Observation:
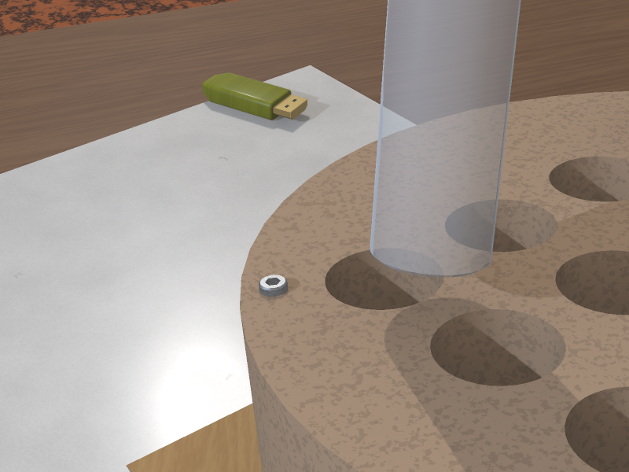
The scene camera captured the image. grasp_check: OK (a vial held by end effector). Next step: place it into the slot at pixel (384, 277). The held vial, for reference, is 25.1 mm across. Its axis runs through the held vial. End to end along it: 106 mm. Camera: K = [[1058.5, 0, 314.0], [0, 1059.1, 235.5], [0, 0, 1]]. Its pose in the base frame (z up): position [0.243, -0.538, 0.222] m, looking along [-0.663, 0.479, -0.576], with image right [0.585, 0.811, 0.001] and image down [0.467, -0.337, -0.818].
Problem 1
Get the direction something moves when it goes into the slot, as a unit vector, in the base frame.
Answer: [0.14, 0.00, -0.99]

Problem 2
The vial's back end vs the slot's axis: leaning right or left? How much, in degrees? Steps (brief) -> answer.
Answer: Leading end at (430, 257)
30 mm back along its center line: (443, 115)
If it were straight, that would be at (425, 123)
The difference has a component of 18.8 px right
At about 5.14 px/mm, that's 18.8 / 5.14 = 3.7 mm
Its back end leans asin(3.7 / 30) = 7° that way, so its leading end points left
Final answer: 7° right

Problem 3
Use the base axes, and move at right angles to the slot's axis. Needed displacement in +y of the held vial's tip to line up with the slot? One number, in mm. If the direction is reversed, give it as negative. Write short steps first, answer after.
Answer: Move right ≈ -10.0 mm, along [0.62, 0.78, 0.09]
Move away from the camera ≈ 12.3 mm, along [-0.77, 0.62, -0.11]
y: -10.0 × 0.78 + 12.3 × 0.62 = -0.2 mm
Final answer: -0.2

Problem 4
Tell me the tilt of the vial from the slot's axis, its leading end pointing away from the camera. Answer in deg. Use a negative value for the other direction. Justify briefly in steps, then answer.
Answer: If it were straight, the vial would be seen about 60° from end-on
It's seen about 70° from end-on
Its back end leans 70 - 60 = 10° away from the camera, so its leading end points towards the camera
Final answer: -10

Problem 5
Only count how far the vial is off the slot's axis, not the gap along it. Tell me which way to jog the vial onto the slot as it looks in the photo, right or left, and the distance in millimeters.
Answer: Left, 10.0 millimeters

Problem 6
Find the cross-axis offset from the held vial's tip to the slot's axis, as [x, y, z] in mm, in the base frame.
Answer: [-15.7, -0.2, -2.2]

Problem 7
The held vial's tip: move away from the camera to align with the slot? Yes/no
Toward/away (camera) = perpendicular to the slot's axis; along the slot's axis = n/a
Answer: Yes

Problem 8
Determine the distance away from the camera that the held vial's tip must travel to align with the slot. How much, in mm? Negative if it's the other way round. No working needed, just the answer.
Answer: +12.3

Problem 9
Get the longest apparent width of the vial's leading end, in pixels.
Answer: 109

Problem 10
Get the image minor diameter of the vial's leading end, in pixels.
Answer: 38

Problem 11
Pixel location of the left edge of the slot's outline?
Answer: (325, 280)

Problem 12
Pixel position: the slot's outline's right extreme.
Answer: (443, 275)

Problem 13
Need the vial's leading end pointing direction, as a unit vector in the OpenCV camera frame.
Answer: [-0.05, 0.94, 0.33]

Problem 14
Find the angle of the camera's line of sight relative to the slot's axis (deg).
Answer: 59

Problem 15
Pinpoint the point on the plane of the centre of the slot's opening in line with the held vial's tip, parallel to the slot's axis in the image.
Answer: (431, 305)
